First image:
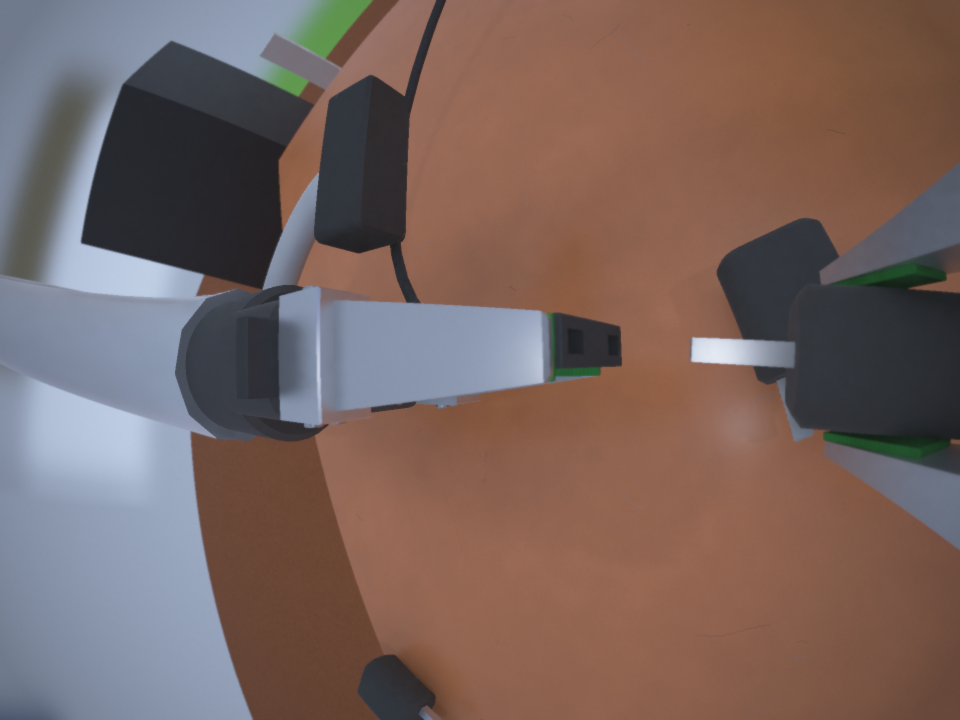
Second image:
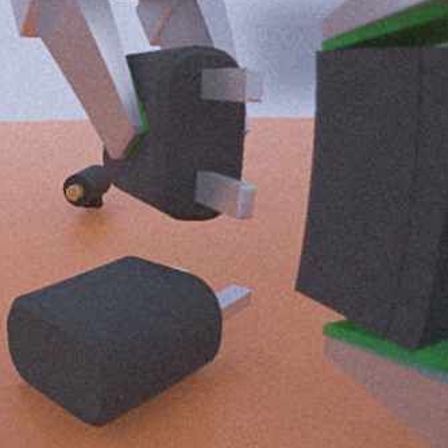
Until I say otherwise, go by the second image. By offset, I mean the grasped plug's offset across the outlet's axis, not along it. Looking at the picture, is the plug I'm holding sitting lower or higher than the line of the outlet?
higher

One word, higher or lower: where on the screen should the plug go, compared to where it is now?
lower

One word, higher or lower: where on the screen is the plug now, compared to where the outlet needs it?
higher

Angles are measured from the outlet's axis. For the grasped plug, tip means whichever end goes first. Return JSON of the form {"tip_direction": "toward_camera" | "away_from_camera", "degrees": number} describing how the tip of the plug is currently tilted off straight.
{"tip_direction": "toward_camera", "degrees": 5}

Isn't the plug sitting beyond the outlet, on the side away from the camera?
Yes

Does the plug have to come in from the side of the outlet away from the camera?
Yes
